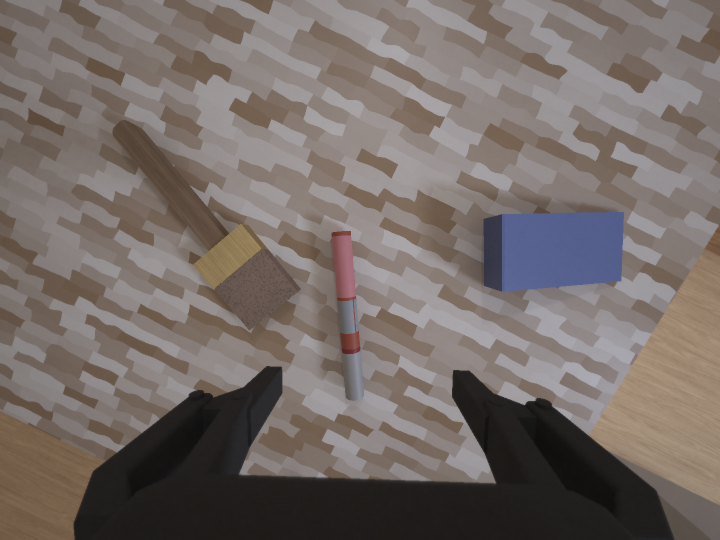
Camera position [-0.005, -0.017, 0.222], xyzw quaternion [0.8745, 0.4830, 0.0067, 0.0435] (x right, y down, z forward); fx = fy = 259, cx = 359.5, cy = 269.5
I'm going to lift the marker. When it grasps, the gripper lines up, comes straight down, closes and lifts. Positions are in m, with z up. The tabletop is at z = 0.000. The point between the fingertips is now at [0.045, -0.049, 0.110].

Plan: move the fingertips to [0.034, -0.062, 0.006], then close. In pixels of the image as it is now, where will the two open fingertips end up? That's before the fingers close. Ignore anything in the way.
[303, 315] and [392, 316]

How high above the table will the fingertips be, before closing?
0.006 m

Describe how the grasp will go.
It's held firmly, and lifts cleanly.
